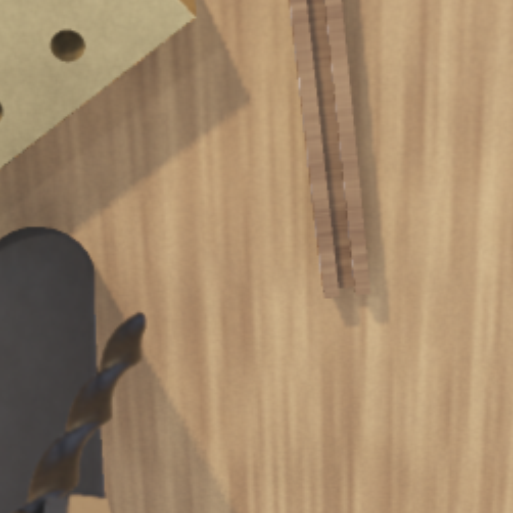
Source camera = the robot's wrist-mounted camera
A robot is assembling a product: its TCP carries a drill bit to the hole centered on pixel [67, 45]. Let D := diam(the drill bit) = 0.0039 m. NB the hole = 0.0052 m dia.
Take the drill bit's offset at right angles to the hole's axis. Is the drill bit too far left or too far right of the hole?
right
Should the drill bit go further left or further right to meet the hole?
left
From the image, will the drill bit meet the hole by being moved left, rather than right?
Yes
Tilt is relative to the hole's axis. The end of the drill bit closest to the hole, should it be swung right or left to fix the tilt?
It should be swung left.
